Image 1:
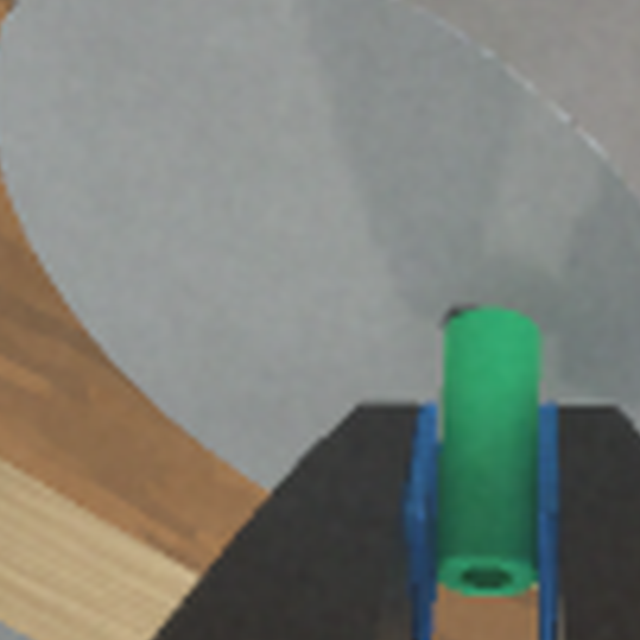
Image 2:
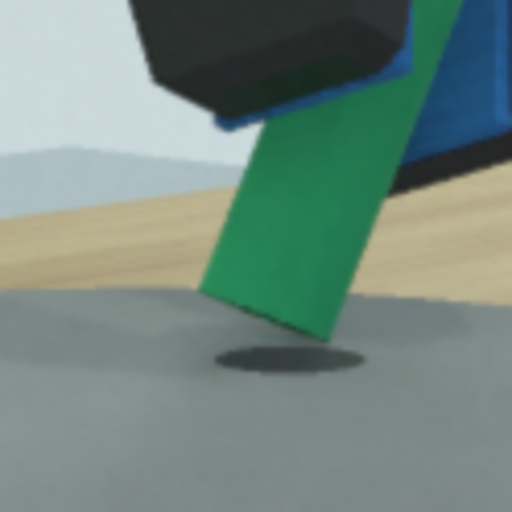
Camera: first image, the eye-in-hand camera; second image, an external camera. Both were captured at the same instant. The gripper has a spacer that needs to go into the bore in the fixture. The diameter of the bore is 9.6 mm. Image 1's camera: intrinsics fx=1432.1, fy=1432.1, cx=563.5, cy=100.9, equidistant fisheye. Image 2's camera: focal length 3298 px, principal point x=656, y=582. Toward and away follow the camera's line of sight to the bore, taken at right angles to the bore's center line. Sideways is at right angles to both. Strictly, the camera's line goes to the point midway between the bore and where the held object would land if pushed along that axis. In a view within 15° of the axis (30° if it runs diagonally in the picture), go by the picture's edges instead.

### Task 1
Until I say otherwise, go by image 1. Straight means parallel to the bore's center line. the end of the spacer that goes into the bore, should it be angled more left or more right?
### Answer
right
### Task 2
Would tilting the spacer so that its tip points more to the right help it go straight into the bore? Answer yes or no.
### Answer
yes
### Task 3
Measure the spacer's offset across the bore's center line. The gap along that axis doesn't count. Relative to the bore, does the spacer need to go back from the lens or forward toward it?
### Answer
Back from the lens, 4.5 mm.
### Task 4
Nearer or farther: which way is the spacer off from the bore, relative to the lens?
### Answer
Nearer
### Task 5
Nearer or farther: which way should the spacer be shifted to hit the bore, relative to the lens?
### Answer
Farther
